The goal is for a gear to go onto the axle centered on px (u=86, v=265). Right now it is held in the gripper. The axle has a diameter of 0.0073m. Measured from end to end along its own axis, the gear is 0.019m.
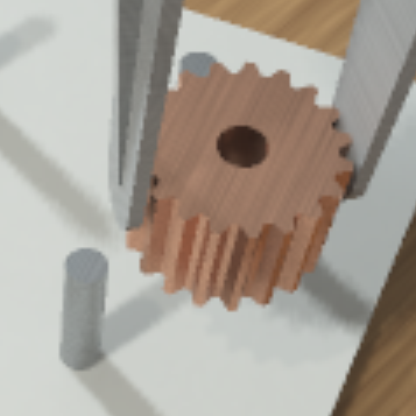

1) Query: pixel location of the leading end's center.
[223, 224]
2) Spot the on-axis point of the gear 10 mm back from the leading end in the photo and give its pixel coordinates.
[233, 184]
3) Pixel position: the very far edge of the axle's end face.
[89, 248]
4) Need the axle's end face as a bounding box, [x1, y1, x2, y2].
[64, 248, 108, 282]
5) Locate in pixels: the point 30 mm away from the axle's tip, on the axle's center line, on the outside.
[98, 128]
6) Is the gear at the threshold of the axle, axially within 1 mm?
no
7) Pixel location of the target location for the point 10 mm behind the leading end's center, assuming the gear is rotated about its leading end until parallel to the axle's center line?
[232, 180]
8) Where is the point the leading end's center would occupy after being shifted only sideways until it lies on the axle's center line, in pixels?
[89, 236]
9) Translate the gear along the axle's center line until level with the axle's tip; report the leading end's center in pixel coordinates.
[216, 253]
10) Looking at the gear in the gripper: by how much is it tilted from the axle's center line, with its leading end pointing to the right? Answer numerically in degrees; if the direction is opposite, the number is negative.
-1
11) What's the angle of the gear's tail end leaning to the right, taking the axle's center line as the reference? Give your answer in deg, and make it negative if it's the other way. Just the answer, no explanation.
+1
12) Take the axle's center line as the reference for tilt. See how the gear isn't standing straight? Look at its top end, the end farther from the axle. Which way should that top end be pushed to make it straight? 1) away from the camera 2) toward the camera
1
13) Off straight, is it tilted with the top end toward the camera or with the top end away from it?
Top toward
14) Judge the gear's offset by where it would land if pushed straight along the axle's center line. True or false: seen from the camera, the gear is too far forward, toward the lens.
False
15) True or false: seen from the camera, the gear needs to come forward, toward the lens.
True
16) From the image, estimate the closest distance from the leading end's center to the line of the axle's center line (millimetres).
21.9
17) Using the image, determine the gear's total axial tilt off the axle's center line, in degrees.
5
